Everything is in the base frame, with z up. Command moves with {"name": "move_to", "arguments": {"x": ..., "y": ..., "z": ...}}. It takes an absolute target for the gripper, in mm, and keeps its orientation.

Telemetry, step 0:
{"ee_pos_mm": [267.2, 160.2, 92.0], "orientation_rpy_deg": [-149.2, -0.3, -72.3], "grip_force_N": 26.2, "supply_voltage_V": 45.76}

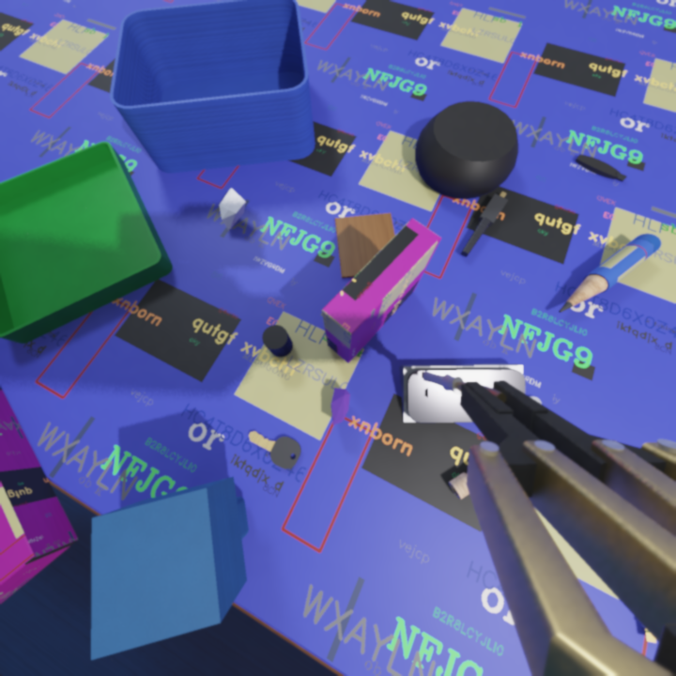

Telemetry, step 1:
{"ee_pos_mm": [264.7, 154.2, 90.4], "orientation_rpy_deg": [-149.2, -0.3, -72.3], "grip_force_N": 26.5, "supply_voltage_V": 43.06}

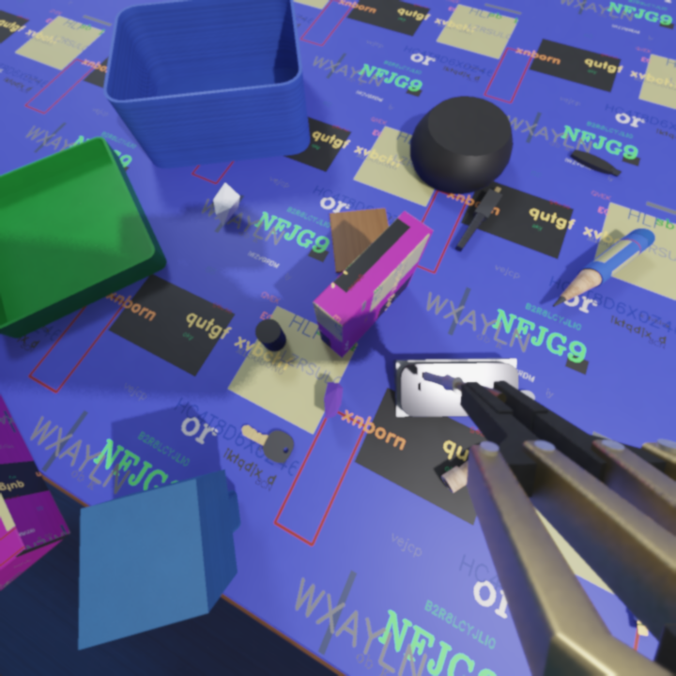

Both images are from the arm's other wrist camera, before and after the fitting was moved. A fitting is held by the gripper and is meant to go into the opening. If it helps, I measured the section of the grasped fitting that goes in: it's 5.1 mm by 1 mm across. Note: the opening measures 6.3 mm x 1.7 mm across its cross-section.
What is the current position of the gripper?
[264.7, 154.2, 90.4]

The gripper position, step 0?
[267.2, 160.2, 92.0]

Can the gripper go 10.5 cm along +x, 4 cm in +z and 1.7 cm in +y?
{"name": "move_to", "arguments": {"x": 369.7, "y": 171.2, "z": 130.4}}
